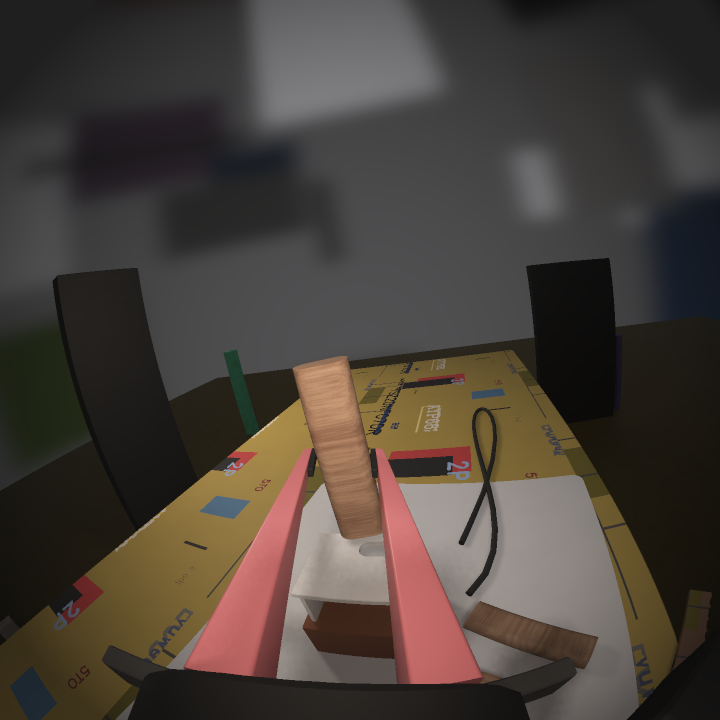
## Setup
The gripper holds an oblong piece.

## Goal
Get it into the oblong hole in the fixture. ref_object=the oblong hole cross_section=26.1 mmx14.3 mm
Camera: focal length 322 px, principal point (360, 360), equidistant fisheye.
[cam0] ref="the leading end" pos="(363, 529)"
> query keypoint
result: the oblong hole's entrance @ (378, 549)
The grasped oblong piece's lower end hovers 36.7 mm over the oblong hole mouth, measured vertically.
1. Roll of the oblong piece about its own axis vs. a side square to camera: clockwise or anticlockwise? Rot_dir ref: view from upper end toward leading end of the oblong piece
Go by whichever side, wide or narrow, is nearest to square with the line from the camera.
clockwise

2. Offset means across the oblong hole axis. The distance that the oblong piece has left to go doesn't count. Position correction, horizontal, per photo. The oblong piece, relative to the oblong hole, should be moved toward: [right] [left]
Right

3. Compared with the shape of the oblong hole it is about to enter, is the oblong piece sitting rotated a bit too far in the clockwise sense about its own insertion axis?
No

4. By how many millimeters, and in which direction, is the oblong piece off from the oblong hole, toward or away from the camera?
18.4 mm toward the camera

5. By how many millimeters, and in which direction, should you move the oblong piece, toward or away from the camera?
18.4 mm away from the camera

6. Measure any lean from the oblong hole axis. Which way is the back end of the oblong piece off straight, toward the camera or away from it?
Away from the camera, by 2°.

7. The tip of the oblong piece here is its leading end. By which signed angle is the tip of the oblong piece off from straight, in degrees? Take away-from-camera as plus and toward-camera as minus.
-2°
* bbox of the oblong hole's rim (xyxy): [358, 541, 397, 556]
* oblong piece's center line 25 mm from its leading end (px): (353, 494)
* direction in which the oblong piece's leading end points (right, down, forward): [0.21, 0.96, 0.18]
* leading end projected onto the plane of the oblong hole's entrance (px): (374, 570)
